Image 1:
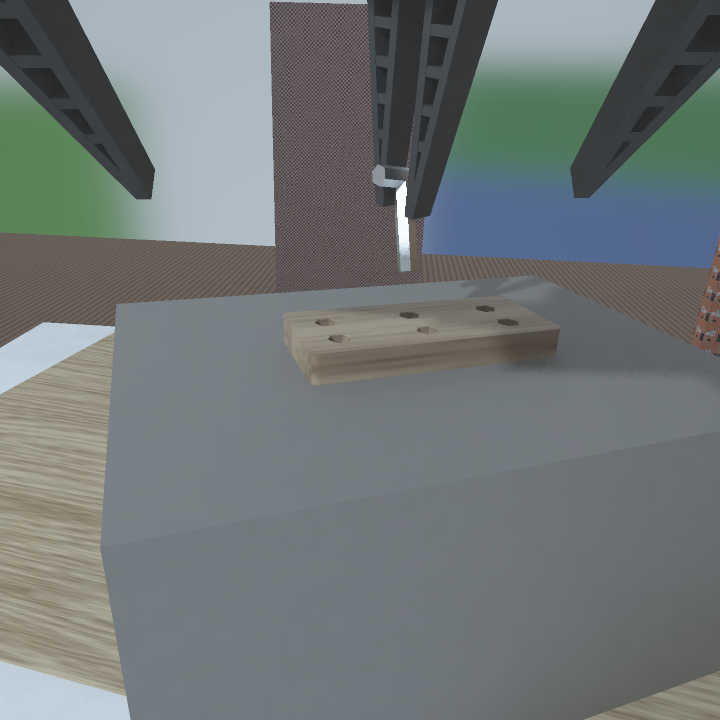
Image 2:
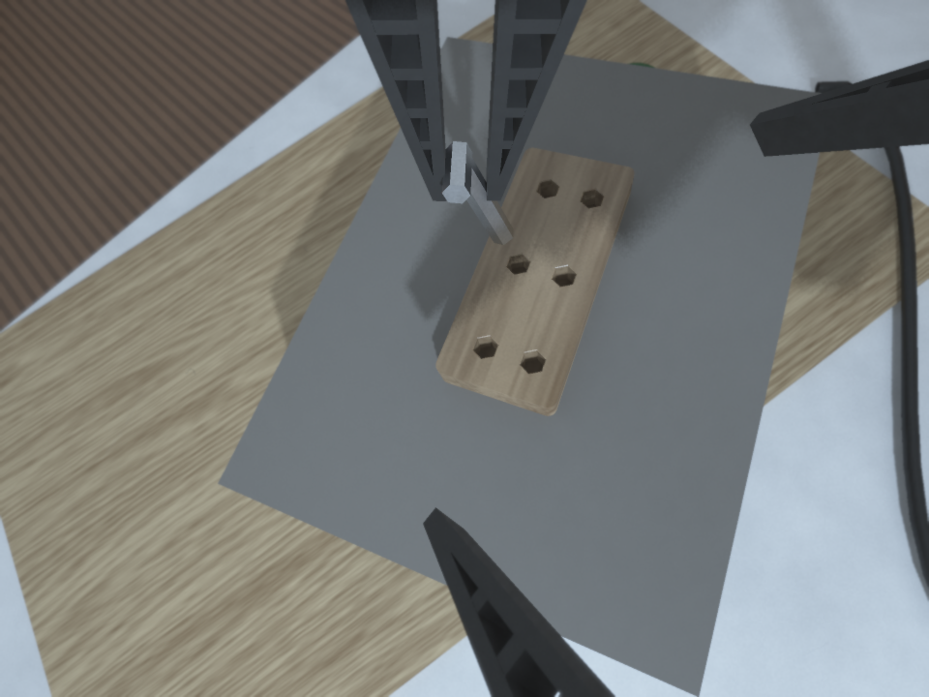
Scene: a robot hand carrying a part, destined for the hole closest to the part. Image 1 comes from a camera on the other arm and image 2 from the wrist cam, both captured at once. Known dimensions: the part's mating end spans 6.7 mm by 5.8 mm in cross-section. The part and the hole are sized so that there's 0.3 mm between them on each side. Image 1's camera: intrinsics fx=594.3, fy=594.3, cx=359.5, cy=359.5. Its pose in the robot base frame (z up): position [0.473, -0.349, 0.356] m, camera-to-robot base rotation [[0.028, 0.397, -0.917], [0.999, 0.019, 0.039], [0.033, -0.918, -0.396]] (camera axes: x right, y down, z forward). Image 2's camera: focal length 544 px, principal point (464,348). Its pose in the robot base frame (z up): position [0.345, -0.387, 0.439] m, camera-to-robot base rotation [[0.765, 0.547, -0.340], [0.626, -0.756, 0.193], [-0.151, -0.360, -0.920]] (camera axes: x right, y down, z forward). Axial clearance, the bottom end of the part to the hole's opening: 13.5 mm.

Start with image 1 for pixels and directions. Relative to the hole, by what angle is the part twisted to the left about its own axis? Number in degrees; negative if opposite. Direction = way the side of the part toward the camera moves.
-21
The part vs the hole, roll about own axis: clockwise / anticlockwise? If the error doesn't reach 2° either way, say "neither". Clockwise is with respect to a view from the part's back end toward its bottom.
anticlockwise
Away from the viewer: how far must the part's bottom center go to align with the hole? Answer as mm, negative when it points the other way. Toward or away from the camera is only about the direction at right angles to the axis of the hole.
-3.2
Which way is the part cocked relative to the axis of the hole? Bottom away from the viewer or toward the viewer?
toward
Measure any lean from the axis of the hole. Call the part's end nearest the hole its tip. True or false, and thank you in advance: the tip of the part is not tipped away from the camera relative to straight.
True
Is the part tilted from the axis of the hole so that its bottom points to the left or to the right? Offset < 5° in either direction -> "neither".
right
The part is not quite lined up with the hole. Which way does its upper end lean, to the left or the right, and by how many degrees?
To the left, 7°
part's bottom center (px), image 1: (408,272)
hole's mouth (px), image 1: (409,314)
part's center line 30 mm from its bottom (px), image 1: (403,178)
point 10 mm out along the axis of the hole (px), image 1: (411,285)
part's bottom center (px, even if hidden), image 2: (504,236)
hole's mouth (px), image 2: (518,263)
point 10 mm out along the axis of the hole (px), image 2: (516,246)
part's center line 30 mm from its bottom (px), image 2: (458,162)
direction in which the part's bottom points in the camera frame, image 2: [0.42, 0.44, 0.79]
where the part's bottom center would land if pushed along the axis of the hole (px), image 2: (507,260)
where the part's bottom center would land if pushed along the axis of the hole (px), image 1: (405,311)
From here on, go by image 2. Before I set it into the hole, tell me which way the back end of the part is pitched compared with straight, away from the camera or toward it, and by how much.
Away from the camera by 8°
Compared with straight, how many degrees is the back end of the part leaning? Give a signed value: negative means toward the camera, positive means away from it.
+8°
